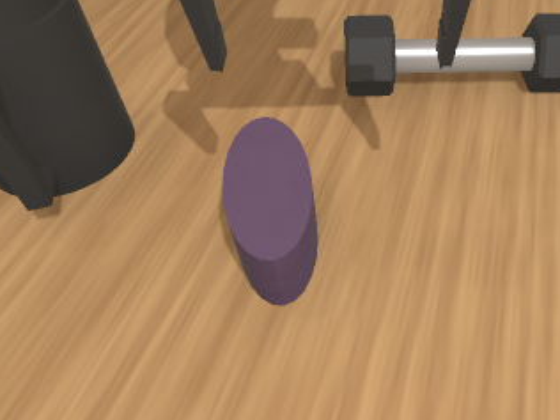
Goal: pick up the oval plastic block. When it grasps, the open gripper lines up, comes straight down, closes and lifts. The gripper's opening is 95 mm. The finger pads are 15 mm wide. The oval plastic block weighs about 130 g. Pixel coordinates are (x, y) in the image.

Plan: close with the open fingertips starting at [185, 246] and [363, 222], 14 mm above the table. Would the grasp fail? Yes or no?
No
